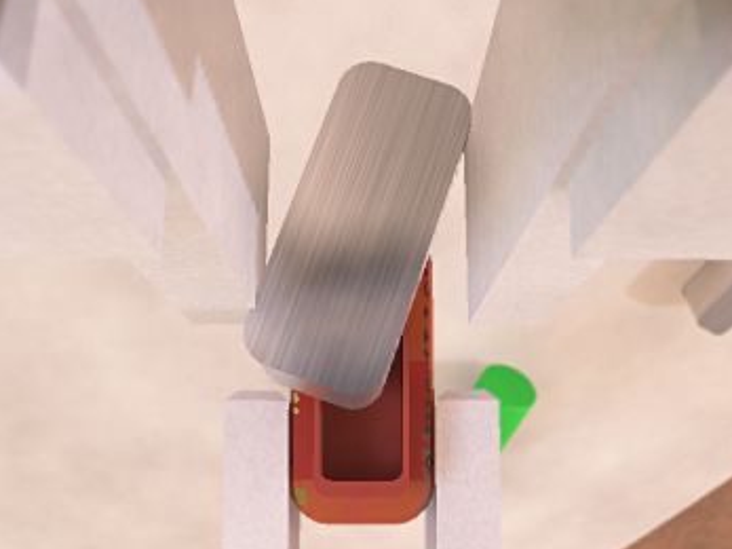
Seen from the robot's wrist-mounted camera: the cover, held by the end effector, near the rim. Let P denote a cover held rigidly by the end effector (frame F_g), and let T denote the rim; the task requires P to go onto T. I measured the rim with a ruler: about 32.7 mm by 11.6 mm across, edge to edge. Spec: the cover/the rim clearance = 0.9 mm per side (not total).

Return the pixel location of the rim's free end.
(361, 364)
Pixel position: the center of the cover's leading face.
(361, 258)
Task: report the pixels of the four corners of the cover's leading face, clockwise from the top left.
(352, 111), (465, 149), (372, 417), (251, 374)
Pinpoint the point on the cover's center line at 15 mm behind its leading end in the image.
(361, 223)
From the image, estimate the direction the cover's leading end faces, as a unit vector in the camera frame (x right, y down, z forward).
[-0.01, 0.24, 0.97]
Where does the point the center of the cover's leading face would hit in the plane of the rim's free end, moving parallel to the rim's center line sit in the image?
(361, 259)
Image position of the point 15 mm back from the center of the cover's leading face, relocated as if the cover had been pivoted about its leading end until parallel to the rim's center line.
(361, 224)
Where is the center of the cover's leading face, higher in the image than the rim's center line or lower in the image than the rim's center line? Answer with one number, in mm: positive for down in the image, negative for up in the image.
-13.3
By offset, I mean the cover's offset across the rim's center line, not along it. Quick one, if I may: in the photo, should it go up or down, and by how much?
Down, 13.3 mm
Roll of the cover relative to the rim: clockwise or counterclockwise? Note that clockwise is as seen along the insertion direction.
Clockwise
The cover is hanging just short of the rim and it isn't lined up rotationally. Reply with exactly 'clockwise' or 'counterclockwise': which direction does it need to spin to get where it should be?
counterclockwise
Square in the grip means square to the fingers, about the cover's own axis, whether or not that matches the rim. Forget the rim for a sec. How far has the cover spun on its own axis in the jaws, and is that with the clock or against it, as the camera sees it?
19 degrees with the clock
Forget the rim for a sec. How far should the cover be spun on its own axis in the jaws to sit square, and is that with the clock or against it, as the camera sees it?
19 degrees against the clock
